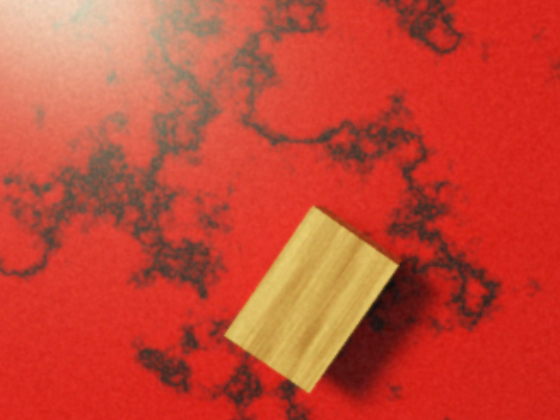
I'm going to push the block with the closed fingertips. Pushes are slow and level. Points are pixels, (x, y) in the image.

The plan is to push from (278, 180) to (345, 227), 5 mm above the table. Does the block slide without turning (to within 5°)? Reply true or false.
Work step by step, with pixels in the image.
In the image, it goes mostly right.
The center of mass is at (316, 296). Projected to the push's height, it's at (320, 293).
The push's line passes above the center of mass.
Pushing right, above the center of mass, turns it clockwise.
Answer: false
